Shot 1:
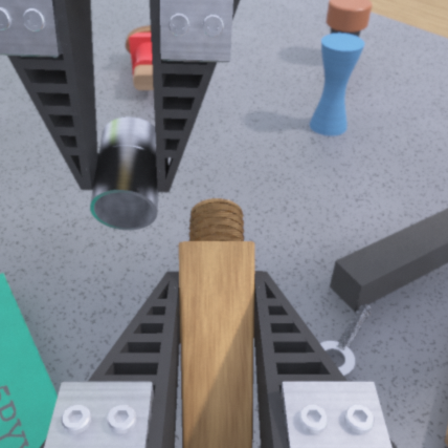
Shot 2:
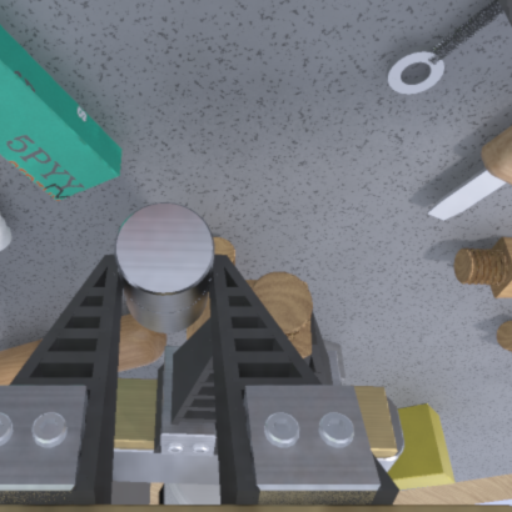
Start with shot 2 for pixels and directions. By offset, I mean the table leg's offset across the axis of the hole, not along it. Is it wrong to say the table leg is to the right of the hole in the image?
No
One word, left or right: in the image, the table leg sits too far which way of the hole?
right
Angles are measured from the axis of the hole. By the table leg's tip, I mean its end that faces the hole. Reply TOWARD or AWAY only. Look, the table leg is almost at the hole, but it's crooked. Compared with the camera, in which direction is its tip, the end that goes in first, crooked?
TOWARD
